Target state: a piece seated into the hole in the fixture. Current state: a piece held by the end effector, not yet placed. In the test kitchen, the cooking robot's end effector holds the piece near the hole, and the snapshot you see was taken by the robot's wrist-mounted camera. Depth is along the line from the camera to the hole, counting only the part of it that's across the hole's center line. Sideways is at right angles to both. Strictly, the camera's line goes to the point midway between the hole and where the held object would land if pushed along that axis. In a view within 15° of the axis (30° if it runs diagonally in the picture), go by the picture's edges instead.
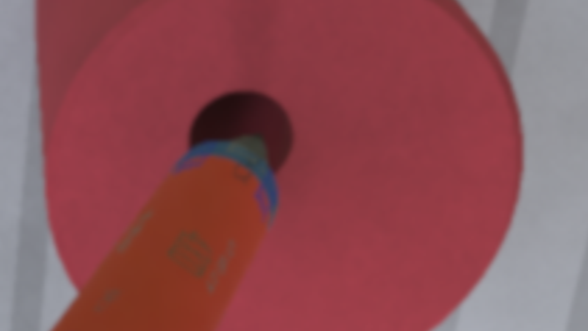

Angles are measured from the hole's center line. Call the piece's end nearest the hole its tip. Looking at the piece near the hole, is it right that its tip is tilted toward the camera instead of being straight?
No
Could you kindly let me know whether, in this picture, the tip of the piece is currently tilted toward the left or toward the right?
The tip is tilted toward the right.
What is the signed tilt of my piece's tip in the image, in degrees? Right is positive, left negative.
14°
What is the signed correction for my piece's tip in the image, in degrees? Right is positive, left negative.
-14°
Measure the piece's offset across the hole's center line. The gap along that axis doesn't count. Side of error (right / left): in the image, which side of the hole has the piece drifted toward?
Right
